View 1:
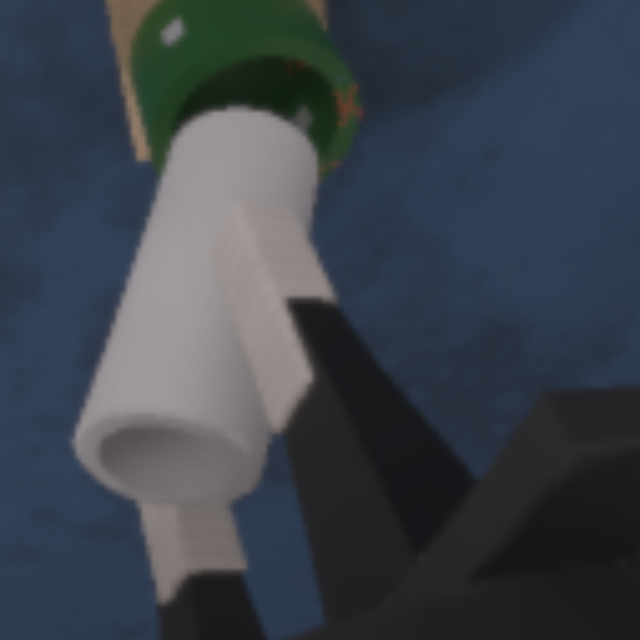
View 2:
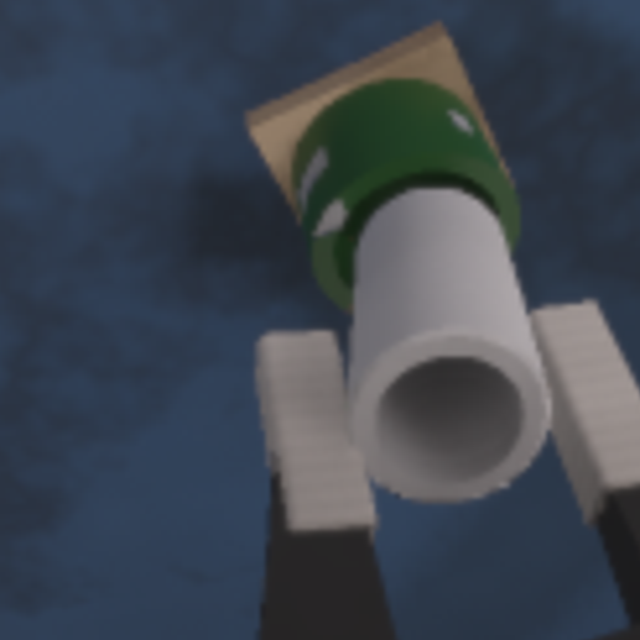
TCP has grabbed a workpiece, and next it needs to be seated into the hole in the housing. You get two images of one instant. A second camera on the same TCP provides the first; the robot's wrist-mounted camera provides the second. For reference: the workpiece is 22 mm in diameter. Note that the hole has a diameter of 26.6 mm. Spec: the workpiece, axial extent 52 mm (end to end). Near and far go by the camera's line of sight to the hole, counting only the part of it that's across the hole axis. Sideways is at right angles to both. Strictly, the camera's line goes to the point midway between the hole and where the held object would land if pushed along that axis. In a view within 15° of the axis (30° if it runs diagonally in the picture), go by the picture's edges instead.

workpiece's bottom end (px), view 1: (243, 165)
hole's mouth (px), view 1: (256, 129)
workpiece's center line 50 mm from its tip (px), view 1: (169, 449)
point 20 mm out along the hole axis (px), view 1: (287, 209)
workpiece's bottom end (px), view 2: (431, 258)
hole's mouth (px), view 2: (418, 241)
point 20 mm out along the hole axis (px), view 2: (449, 324)
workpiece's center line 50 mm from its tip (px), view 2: (448, 413)
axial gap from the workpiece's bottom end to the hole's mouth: 9.4 mm
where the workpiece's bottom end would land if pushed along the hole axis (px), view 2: (416, 221)
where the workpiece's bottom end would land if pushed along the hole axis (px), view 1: (230, 129)
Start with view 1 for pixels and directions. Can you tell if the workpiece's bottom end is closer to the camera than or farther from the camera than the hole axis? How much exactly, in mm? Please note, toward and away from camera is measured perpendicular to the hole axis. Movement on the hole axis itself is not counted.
closer, 1.9 mm
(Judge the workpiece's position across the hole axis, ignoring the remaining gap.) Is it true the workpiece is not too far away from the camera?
Yes
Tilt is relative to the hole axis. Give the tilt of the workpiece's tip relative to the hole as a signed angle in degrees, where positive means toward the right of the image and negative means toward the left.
+22°
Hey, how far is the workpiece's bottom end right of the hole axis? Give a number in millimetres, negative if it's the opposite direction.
-3.6
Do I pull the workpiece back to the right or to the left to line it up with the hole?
right
